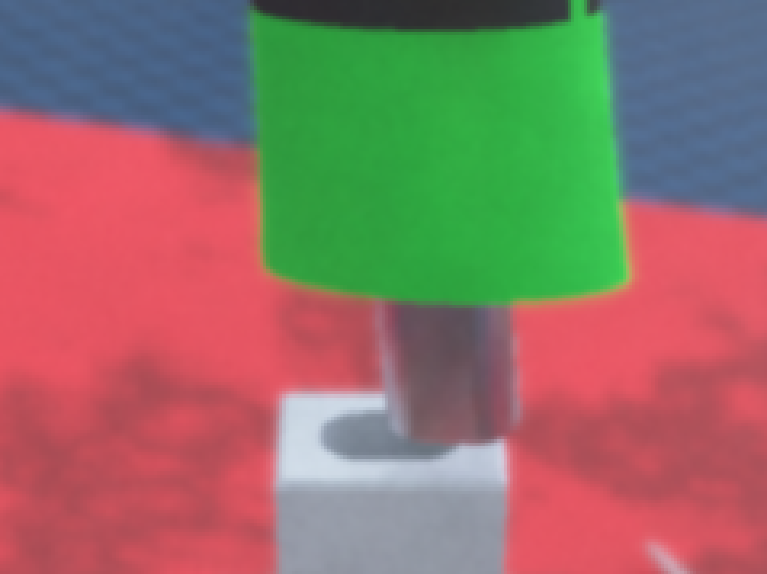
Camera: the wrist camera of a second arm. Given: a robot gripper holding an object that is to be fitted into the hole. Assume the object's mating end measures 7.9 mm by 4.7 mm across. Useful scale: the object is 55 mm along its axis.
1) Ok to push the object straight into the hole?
Not yet. Swing the object's back end 5 degrees right, pivoting on its tip. Twist it 15 degrees counterclockwise, as seen from its back end. Move the object 3.7 mm left and 3.5 mm away from the camera. Then slide it straight in.
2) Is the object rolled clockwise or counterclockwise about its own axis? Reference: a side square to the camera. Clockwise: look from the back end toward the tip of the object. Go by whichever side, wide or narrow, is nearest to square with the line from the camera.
clockwise
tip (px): (453, 422)
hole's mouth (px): (390, 435)
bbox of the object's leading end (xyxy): [387, 399, 520, 446]
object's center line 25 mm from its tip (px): (422, 5)
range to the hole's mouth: 12.9 cm
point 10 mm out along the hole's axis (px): (390, 287)
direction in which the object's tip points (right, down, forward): [0.08, 0.77, 0.64]
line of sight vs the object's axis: 58 degrees
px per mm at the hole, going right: 16.5
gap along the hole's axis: 3.1 mm
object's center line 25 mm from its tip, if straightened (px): (462, 2)
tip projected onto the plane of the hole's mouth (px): (452, 467)
